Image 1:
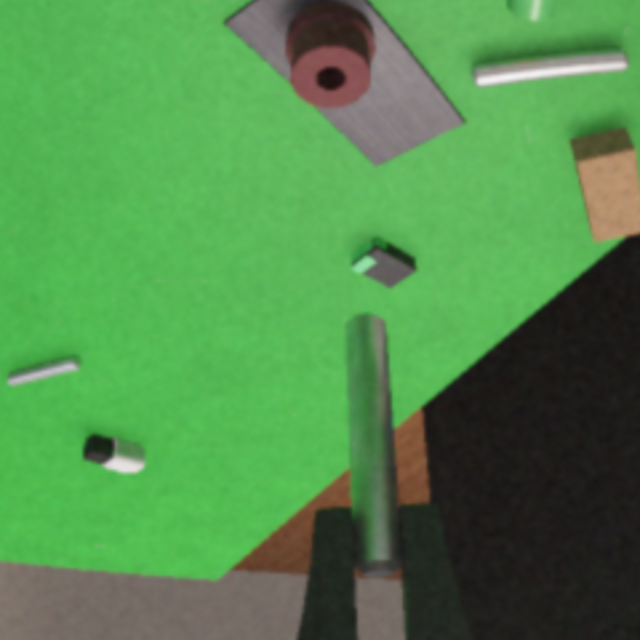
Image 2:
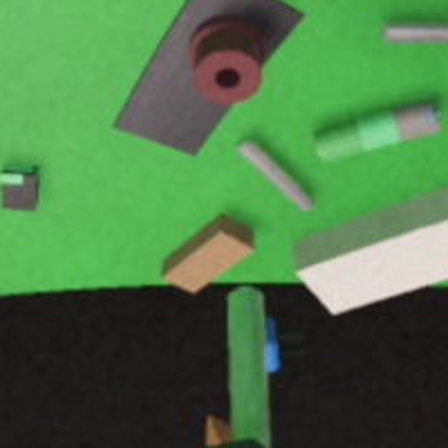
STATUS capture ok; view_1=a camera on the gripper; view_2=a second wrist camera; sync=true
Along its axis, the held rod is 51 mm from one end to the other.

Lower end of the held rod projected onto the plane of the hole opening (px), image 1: (351, 79)
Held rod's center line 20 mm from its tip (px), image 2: (248, 367)
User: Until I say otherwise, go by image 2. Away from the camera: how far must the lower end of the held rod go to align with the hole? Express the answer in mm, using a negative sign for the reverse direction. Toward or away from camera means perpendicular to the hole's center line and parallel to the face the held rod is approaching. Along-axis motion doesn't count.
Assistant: -6
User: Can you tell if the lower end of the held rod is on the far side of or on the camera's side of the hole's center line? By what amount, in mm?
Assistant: 6 mm to the far side
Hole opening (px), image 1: (330, 78)
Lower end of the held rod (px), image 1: (365, 320)
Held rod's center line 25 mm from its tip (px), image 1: (371, 434)
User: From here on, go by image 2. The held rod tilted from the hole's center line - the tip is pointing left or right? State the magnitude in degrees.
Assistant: 1° right
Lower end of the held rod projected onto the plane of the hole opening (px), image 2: (234, 91)
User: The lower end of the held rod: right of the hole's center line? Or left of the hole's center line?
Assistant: Right
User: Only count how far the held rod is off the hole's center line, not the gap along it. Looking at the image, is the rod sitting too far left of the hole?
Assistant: No
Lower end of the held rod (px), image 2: (245, 293)
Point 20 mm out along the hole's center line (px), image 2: (229, 113)
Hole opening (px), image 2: (227, 78)
